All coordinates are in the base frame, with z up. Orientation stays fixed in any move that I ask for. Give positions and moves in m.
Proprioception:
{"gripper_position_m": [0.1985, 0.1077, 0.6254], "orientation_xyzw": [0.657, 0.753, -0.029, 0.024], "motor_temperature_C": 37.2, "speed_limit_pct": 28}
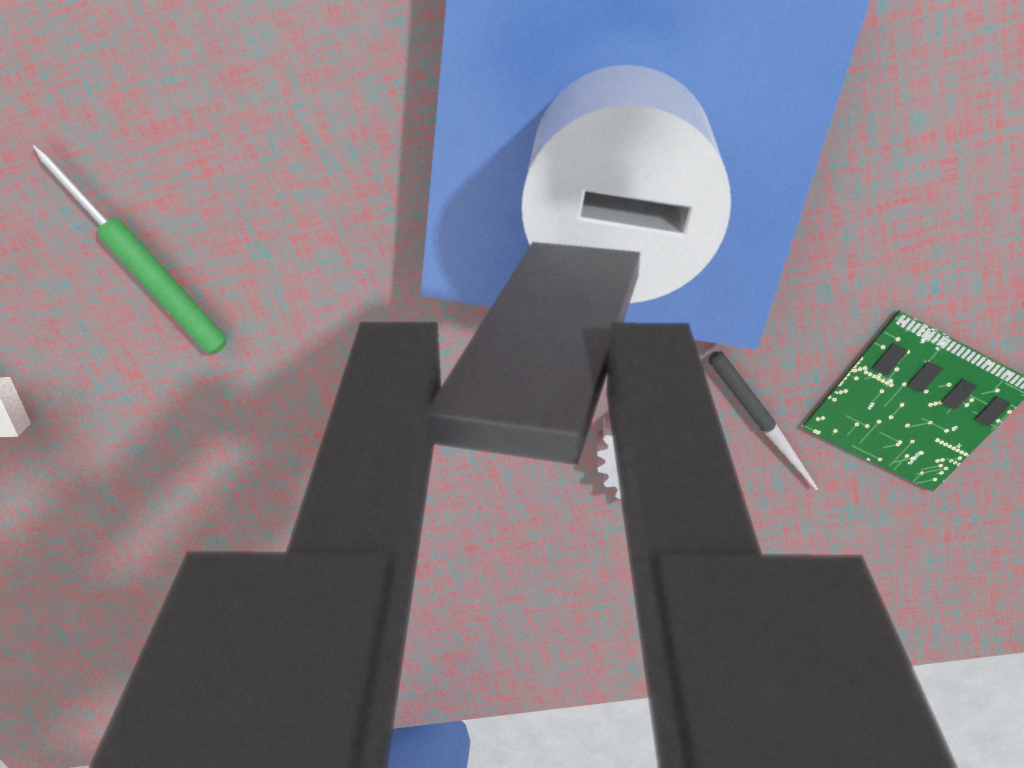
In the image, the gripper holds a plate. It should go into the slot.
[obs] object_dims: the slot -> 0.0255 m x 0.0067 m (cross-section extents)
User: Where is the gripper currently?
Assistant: [0.1985, 0.1077, 0.6254]
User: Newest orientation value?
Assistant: [0.657, 0.753, -0.029, 0.024]
